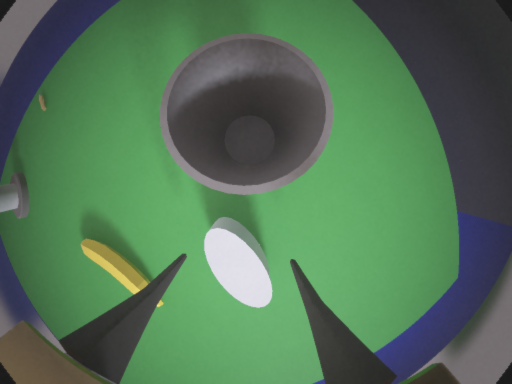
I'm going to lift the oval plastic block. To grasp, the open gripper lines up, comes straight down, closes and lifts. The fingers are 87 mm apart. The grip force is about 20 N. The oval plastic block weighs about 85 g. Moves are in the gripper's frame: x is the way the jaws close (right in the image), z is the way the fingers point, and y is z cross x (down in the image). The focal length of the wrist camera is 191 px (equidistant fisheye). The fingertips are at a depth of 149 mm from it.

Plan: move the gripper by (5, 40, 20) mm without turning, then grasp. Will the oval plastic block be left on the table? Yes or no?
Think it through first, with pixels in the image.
Open fingertips: (201, 282) and (287, 286)
Their height above the table: 11 mm
Way in: clear.
The fingers overlap it by 25 mm from their tips.
They meet a corner or a slope.
That's too steep for friction to hold.
Answer: Yes

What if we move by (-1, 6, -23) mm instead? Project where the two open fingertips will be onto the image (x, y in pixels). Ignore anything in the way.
(176, 275) and (293, 282)

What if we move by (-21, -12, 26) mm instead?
(174, 231) and (264, 237)
